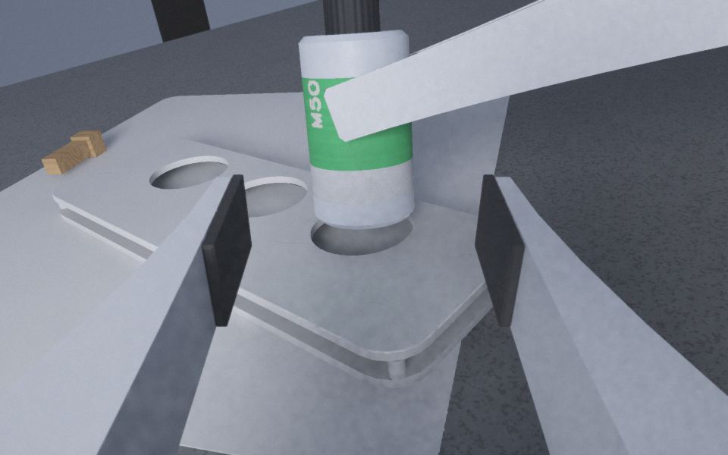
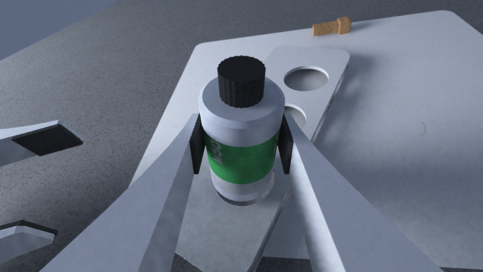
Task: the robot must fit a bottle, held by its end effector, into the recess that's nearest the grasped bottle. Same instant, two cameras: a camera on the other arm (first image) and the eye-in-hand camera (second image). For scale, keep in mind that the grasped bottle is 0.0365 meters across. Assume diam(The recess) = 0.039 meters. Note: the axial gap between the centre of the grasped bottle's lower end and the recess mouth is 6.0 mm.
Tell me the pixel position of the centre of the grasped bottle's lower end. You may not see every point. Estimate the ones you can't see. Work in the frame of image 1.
(365,214)
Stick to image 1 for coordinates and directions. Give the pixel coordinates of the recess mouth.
(361,227)
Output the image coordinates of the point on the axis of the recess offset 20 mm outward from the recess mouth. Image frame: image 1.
(355,179)
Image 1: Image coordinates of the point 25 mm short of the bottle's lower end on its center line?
(360,147)
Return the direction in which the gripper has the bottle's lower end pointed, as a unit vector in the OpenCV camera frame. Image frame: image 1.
[0.06, 0.94, 0.34]
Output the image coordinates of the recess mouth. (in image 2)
(244,177)
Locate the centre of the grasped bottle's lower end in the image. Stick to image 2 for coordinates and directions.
(241,175)
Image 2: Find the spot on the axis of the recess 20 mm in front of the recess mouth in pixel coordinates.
(238,159)
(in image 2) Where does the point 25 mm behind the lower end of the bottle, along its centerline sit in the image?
(241,150)
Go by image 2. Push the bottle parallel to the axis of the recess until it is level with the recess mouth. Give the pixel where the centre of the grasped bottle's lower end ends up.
(243,180)
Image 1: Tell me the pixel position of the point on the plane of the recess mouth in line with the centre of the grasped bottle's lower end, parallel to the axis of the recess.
(366,228)
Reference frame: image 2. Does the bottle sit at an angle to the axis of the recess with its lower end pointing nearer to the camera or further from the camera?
further
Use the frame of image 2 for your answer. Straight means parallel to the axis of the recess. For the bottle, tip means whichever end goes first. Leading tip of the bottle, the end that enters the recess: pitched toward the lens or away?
Away
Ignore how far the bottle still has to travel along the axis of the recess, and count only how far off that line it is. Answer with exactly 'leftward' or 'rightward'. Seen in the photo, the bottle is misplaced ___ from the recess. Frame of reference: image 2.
leftward
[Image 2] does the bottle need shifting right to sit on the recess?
yes
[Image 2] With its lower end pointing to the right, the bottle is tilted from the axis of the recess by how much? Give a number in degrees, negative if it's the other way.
-10
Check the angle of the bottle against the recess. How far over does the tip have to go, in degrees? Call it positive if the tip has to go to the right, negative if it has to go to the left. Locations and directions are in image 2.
+10°
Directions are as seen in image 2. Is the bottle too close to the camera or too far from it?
Too close
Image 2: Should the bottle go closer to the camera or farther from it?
Farther
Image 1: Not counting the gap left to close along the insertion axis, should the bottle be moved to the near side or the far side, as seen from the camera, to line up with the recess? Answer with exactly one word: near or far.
far
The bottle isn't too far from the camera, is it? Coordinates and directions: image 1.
No, it isn't.
